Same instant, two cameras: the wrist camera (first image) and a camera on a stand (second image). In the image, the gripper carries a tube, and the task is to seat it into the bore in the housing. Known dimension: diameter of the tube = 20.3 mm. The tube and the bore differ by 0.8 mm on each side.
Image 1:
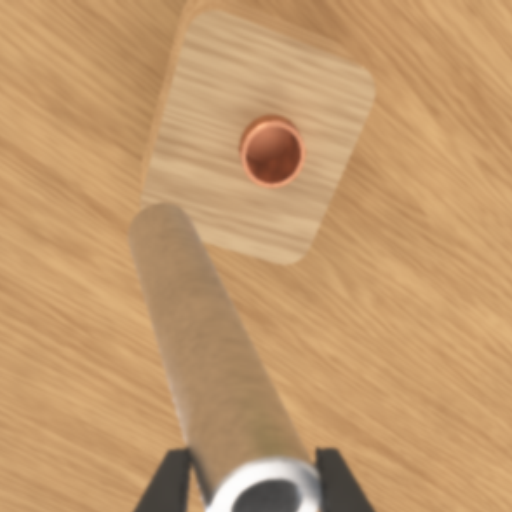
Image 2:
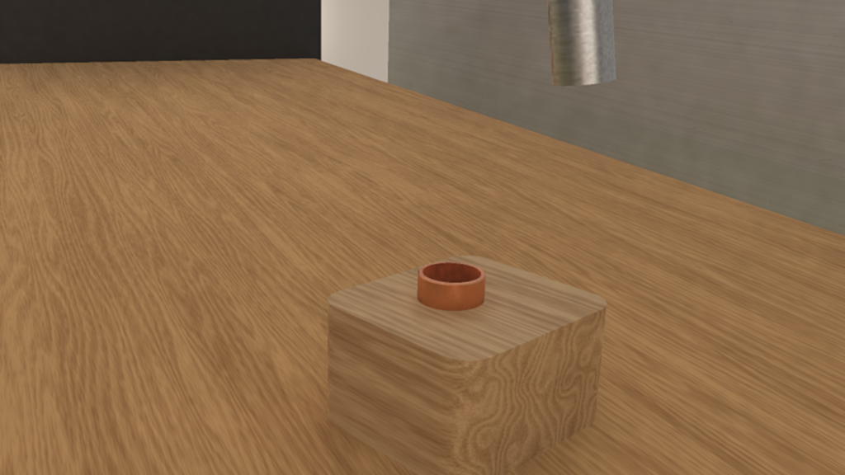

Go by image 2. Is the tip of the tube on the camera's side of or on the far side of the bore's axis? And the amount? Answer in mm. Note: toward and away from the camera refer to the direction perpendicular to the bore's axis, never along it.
Camera's side, 15 mm
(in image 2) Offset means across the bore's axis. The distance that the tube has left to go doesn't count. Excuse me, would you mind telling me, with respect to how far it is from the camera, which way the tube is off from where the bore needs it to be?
Too near the camera
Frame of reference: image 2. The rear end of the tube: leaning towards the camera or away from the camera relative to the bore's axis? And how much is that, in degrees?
Away, 2°
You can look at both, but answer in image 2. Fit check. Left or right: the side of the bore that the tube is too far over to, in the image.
Right
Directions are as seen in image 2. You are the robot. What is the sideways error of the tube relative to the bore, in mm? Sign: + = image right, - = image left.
+41 mm
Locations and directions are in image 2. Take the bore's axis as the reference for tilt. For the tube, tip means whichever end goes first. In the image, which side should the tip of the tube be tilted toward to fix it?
Left
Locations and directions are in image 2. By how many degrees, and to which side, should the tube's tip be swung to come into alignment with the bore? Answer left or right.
8 degrees, left
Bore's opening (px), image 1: (273, 155)
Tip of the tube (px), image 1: (161, 236)
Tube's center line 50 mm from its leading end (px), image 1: (192, 315)
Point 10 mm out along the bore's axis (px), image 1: (277, 164)
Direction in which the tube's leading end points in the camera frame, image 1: [-0.23, -0.59, 0.78]
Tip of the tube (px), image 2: (584, 81)
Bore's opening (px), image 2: (451, 272)
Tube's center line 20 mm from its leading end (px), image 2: (580, 18)
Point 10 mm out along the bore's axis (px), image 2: (452, 247)
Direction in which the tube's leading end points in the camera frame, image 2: [0.11, 0.96, 0.26]
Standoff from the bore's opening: 75 mm
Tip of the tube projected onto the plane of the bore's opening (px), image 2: (565, 295)
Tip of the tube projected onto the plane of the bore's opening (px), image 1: (160, 156)
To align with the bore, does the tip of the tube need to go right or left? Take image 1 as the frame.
Right
